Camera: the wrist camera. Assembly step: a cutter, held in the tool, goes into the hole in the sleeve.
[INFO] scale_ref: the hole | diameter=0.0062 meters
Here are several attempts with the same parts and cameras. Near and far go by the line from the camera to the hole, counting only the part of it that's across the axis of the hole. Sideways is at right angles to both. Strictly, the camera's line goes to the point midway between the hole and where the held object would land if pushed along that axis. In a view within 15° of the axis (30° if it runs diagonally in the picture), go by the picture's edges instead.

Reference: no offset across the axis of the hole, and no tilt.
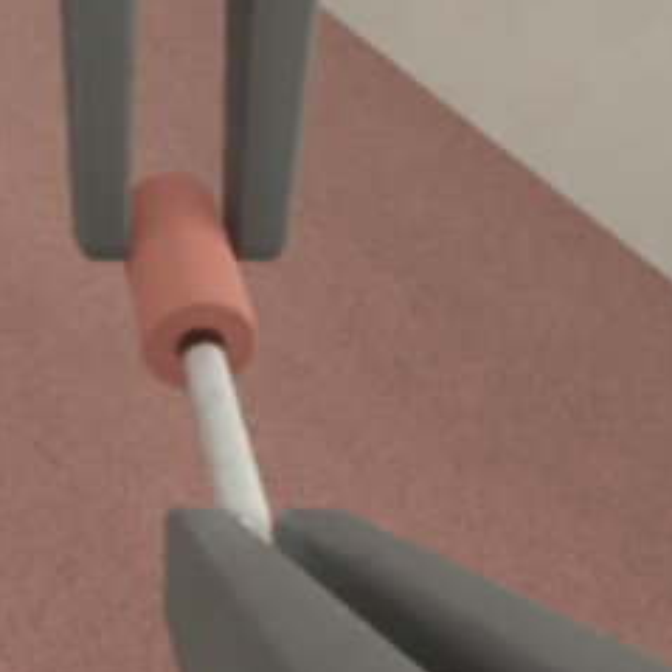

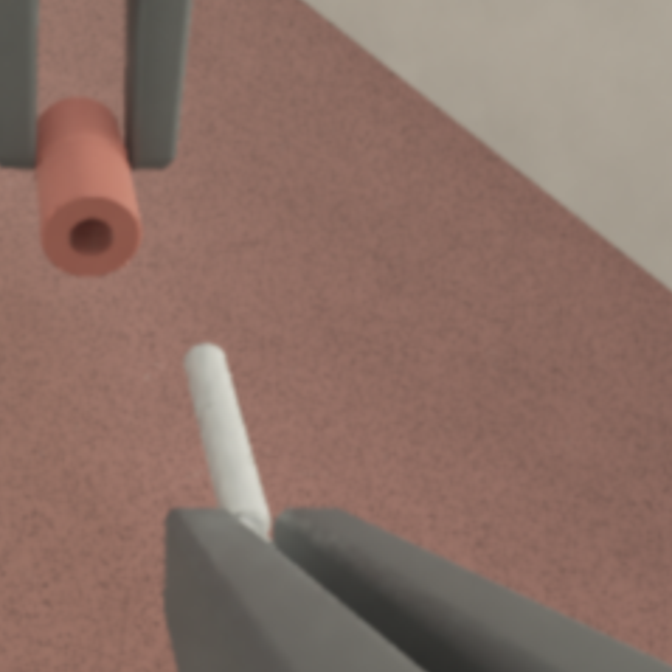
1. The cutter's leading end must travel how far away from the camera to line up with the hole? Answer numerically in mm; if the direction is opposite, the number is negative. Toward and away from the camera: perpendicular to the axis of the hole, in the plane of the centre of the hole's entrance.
-3
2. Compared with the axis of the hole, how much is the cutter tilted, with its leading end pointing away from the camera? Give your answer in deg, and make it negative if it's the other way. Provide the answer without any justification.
0
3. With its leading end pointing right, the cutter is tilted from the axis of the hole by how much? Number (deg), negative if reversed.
0
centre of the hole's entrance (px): (91,237)

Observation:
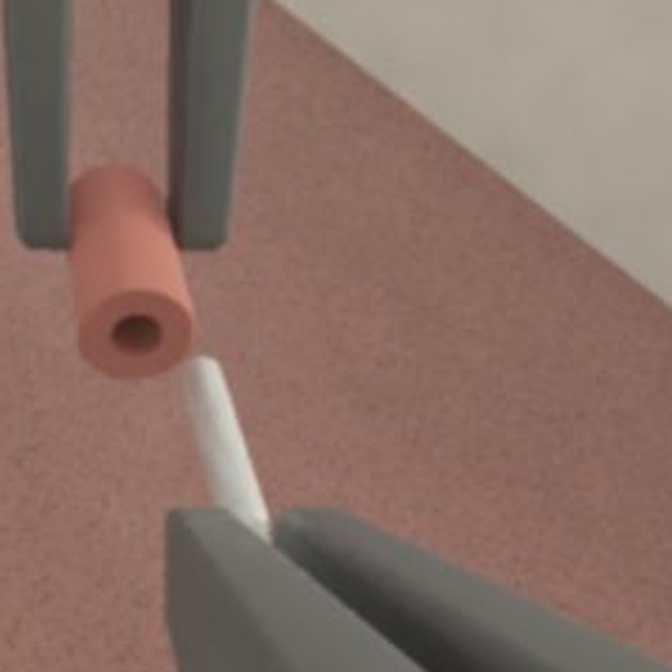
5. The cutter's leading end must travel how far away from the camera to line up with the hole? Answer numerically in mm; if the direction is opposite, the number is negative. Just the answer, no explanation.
-7
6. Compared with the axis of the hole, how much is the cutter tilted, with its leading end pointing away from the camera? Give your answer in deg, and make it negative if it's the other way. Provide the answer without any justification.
3
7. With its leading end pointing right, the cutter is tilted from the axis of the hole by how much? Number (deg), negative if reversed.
-1
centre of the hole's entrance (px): (136,335)

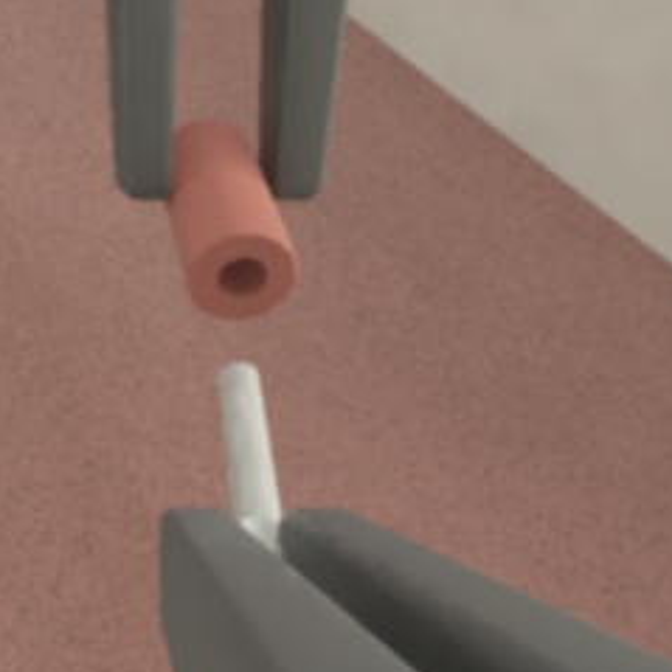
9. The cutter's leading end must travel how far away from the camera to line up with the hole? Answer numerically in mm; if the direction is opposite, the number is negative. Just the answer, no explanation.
-5
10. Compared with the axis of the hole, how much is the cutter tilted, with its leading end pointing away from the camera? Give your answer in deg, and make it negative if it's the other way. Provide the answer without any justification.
8
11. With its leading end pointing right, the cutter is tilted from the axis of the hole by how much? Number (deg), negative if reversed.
5
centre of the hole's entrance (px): (242,278)

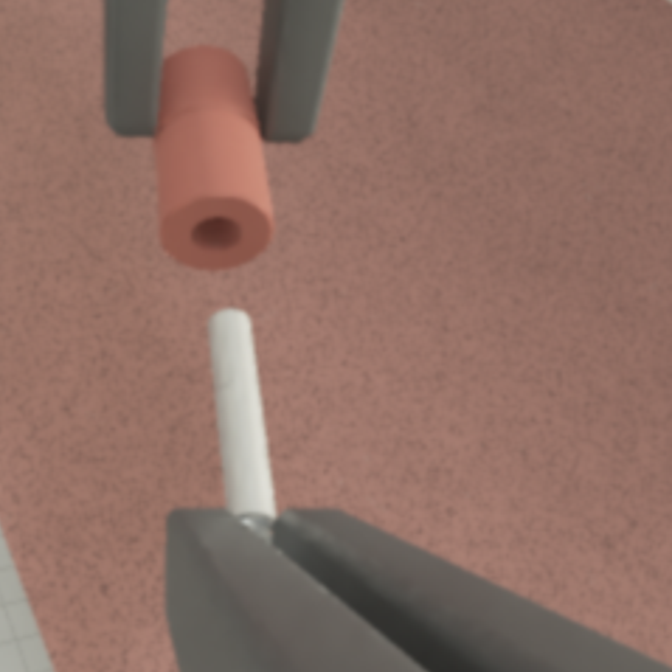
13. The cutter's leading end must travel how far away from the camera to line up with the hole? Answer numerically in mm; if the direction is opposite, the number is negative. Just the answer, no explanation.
0
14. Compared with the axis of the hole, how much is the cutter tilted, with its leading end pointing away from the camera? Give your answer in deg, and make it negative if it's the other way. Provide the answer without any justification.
0
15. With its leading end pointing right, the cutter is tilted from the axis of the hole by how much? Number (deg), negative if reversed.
0
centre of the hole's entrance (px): (216,234)

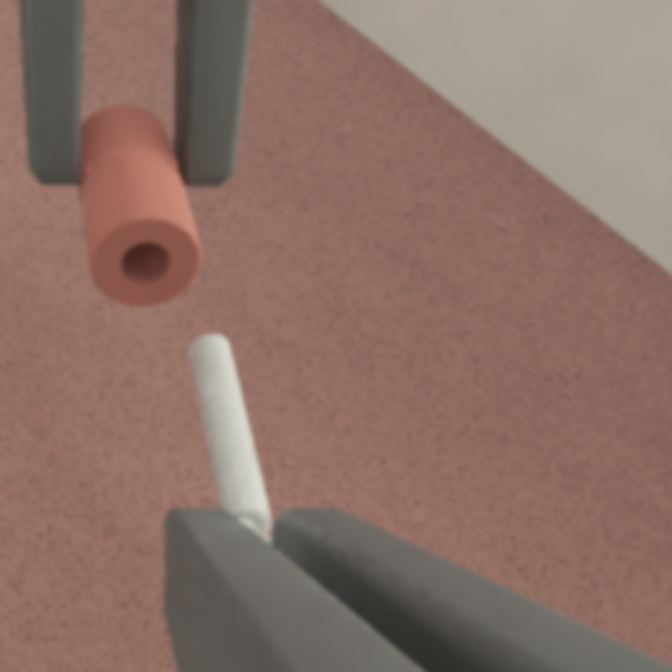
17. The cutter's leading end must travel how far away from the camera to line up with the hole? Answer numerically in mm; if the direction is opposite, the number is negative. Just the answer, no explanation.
-6
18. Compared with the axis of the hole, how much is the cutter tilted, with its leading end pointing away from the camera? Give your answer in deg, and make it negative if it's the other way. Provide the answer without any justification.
-3
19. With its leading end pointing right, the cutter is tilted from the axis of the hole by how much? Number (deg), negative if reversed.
2
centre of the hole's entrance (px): (145,263)

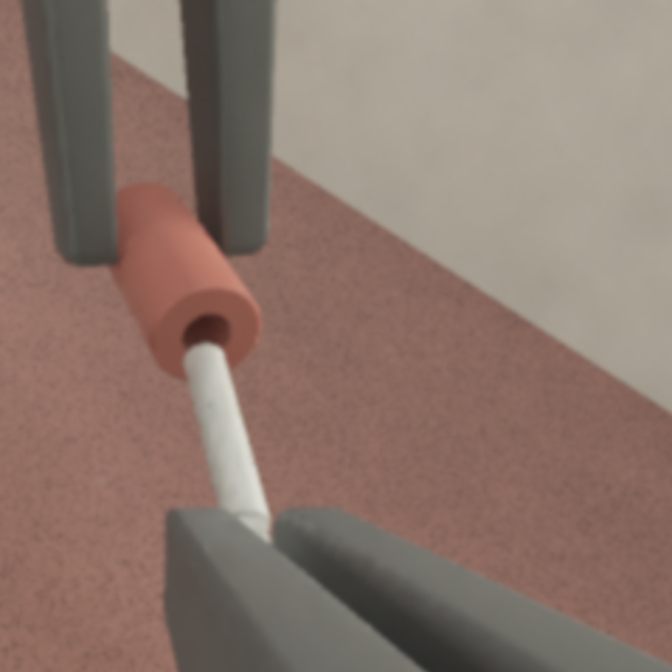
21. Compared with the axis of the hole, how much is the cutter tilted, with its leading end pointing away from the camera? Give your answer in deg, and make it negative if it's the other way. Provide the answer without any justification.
-1
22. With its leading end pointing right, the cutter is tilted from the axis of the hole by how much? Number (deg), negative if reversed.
10
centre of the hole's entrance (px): (206,335)

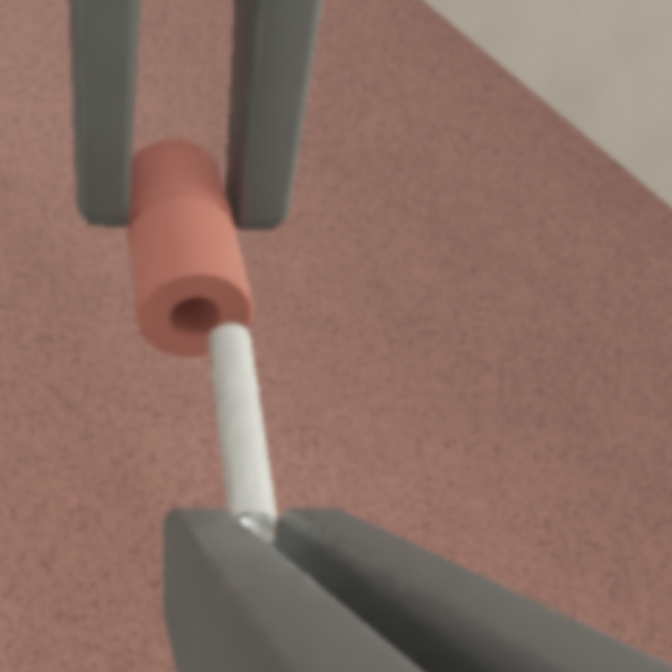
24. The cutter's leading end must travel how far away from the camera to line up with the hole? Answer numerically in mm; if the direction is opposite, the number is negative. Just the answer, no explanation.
1
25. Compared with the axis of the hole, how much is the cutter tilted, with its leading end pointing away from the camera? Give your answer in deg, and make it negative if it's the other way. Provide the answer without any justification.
-3
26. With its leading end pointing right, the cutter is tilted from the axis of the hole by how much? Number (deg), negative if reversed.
3
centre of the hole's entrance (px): (195,316)
